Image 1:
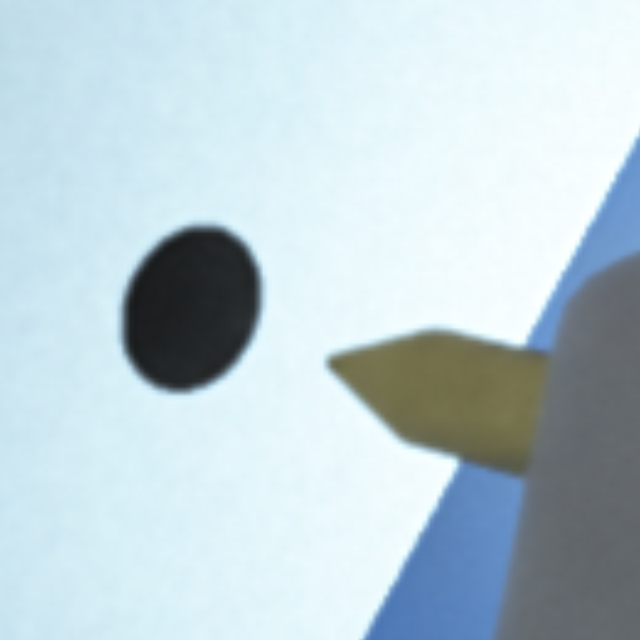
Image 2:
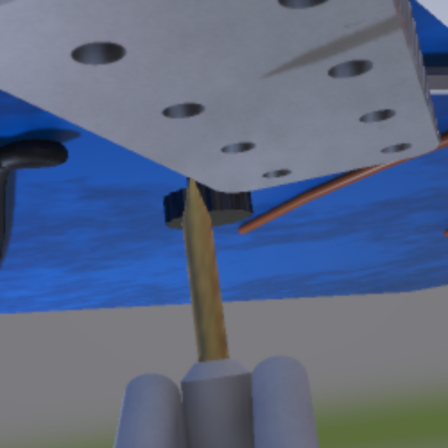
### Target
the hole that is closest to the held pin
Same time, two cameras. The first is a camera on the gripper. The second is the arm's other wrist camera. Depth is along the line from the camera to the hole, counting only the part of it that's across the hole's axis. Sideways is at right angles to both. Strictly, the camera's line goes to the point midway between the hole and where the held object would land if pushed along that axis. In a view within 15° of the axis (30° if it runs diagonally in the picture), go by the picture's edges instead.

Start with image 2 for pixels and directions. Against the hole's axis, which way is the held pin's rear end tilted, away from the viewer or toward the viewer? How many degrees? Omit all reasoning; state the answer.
0°
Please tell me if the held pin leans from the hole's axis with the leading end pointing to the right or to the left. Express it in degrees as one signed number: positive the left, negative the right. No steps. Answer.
0
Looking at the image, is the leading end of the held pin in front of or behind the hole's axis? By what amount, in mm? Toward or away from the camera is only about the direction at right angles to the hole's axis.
1 mm in front
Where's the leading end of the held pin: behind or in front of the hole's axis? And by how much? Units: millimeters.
1 mm in front
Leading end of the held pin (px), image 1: (331, 361)
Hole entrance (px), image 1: (192, 308)
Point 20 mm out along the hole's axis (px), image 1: (517, 393)
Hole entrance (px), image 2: (183, 110)
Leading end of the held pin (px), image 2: (191, 179)
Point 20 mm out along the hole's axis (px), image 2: (201, 254)
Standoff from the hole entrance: 10 mm
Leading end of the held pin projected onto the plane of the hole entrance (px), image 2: (182, 109)
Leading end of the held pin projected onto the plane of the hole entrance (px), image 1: (180, 320)
